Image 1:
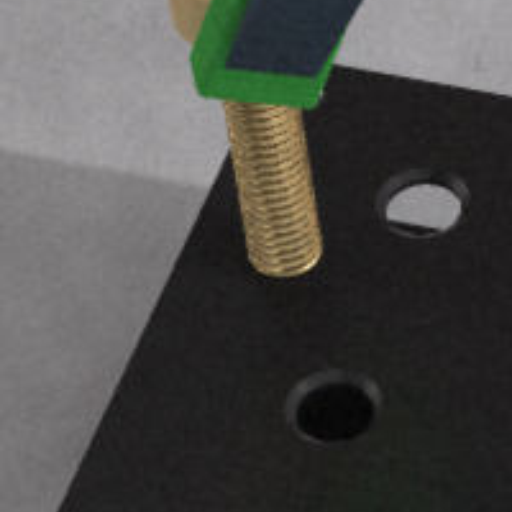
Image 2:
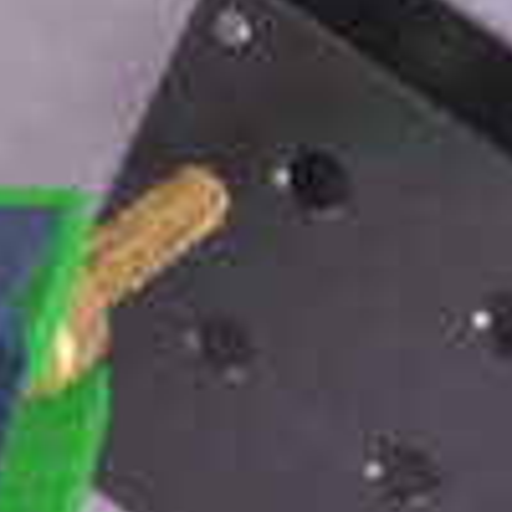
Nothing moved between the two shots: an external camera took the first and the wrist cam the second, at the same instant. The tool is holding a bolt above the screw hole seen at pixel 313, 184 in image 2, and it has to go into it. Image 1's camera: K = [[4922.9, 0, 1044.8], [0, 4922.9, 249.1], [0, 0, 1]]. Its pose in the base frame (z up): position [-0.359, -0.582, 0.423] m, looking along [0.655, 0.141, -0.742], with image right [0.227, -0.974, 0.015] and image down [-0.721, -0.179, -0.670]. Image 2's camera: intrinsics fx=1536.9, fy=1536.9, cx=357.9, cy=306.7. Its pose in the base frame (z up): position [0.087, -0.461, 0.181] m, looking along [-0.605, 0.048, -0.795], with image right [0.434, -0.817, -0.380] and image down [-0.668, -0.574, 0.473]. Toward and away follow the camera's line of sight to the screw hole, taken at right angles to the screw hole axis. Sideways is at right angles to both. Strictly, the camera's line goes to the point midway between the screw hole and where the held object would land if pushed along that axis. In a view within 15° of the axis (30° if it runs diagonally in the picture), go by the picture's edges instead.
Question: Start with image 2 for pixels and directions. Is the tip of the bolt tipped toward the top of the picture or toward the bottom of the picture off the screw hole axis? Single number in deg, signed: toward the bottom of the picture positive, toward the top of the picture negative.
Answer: 3
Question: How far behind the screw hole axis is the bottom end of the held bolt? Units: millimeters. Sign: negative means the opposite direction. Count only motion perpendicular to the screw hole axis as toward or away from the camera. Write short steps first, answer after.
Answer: Image 2: tip at [199, 195], screw hole at [313, 184]
Image 1: tip at [286, 253], screw hole at [422, 202]
Let g be the gap along the axis, d the offset away from image 2's camera, and s the offset downward in image 2
s ≈ -8.7 mm
In image 2 it looks 11.1 mm out along the axis: 0.57 g + 0.82 d + 0.03 s = 11.1
In image 1 it looks -3.9 mm out along the axis: 0.68 g - 0.59 d - 0.44 s = -3.9
Solving: g = 0.4 mm, d = 13.6 mm
Answer: 13.6
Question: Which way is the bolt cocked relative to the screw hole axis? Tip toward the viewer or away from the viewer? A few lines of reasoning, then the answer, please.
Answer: If it were straight, the bolt would be seen about 38° from end-on
It's seen about 36° from end-on
Its back end leans 38 - 36 = 2° toward the viewer, so its tip points away from the viewer
Answer: Away
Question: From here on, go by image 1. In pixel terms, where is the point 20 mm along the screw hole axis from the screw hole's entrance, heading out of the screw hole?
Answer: [407, 74]
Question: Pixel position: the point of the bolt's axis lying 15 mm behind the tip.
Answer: [269, 151]
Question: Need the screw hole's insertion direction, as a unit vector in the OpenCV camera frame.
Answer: [-0.02, 0.67, 0.74]
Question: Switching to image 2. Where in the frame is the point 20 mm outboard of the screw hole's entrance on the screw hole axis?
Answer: [241, 257]
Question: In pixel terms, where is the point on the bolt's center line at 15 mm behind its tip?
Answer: [140, 239]
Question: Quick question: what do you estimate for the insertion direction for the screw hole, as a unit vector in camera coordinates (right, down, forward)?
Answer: [0.38, -0.47, 0.79]
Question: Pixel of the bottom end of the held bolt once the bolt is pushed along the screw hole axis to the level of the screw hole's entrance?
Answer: [201, 194]
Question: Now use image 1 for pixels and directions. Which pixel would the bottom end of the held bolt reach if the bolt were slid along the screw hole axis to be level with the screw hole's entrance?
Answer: [286, 256]
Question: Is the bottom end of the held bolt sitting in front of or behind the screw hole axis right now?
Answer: In front
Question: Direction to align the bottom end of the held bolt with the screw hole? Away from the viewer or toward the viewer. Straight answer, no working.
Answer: Away
